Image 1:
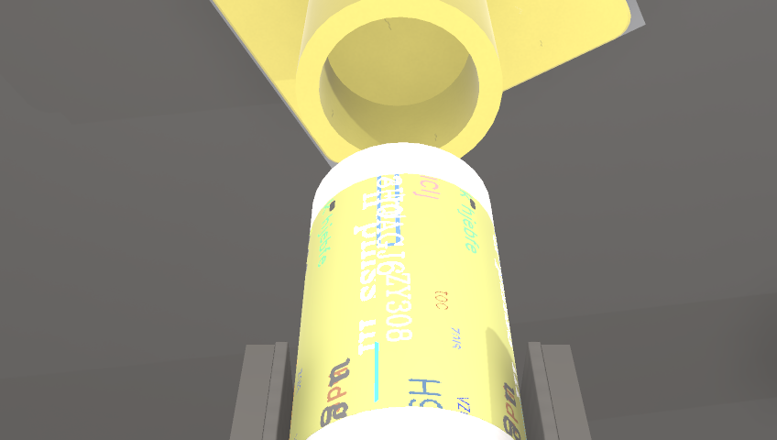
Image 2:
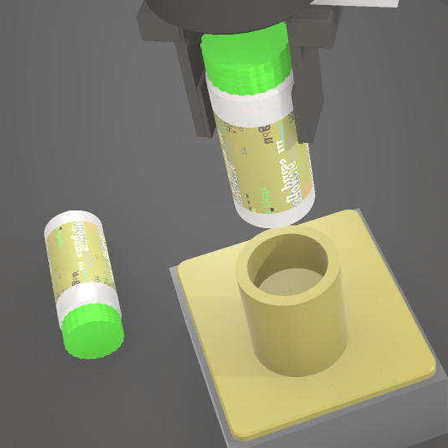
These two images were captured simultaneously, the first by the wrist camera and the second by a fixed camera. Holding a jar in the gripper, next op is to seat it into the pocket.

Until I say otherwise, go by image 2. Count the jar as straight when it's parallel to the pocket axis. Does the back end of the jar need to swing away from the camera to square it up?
Yes
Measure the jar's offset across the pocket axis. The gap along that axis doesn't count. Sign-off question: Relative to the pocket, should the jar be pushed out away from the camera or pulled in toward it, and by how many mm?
Out away from the camera, 1.1 mm
